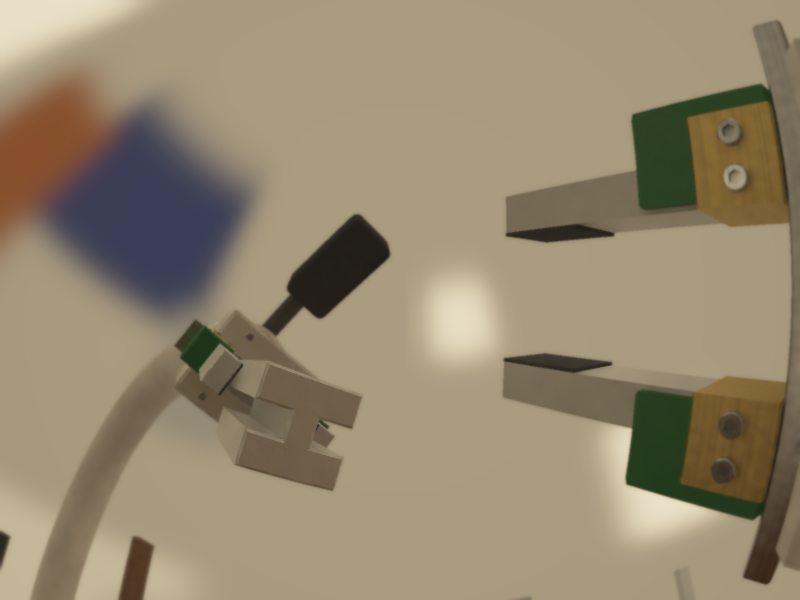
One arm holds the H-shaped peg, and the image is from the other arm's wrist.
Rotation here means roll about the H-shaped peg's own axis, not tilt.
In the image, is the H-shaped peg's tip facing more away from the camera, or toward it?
toward
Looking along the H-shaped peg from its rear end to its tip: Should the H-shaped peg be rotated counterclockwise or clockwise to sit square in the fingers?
counterclockwise
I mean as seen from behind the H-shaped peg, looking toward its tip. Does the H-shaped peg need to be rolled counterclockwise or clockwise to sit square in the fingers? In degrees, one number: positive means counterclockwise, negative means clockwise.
19
